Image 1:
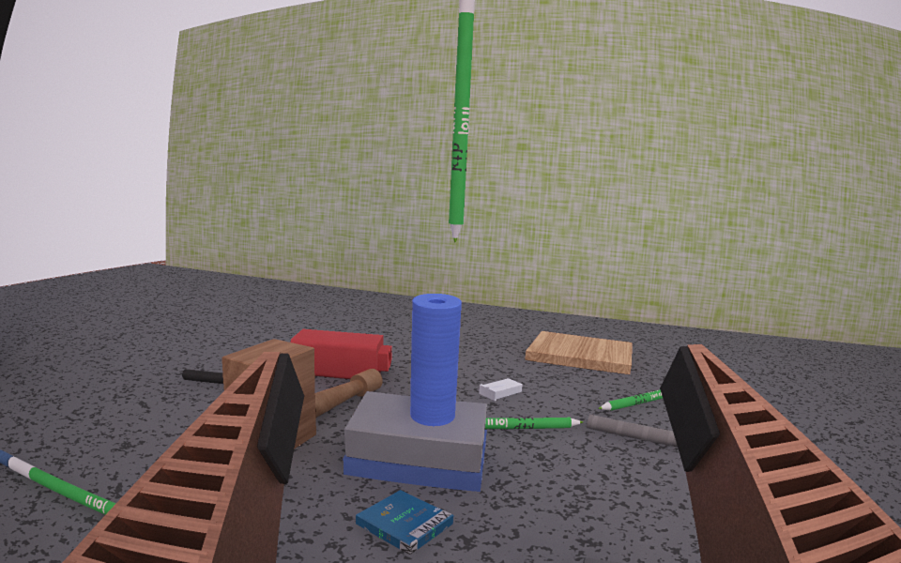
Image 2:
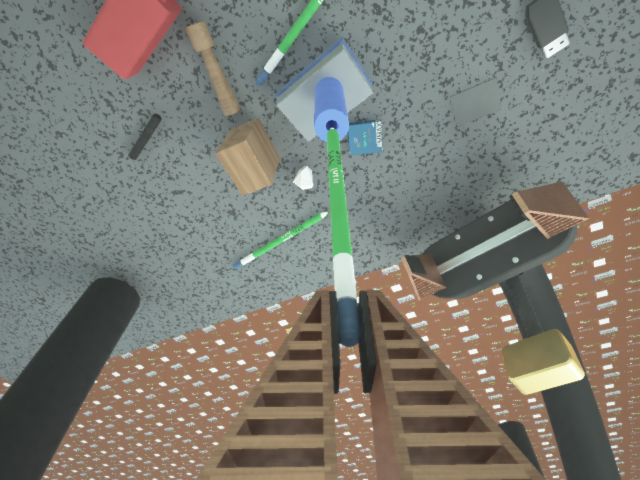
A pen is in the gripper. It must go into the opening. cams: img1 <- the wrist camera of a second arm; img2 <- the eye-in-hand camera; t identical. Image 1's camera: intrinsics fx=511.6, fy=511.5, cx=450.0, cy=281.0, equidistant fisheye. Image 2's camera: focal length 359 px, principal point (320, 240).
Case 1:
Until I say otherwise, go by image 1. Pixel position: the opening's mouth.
(437, 300)
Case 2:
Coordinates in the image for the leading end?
(455, 242)
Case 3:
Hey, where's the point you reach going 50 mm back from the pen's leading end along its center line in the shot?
(460, 138)
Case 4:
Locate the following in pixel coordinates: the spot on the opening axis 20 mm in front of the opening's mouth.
(438, 259)
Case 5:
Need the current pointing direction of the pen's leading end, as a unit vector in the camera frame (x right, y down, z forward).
[-0.05, 0.96, 0.26]
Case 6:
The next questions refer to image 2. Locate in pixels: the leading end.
(332, 127)
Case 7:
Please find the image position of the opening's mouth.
(331, 126)
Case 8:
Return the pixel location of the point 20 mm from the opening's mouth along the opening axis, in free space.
(332, 140)
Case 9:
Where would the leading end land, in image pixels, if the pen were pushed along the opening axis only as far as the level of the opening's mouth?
(330, 109)
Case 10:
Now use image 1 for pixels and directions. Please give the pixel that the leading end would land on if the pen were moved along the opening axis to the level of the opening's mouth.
(452, 295)
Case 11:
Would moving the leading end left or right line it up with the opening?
Left
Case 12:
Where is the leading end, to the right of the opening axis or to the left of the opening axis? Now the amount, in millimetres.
Right, 7 mm
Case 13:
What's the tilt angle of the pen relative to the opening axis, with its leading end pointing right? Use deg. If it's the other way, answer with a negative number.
0
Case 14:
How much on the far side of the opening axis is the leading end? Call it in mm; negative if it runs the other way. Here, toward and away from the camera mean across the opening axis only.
9
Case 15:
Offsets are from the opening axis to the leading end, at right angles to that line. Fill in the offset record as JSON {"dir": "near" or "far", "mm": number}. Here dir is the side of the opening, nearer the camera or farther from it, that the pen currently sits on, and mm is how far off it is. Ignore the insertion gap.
{"dir": "far", "mm": 9}
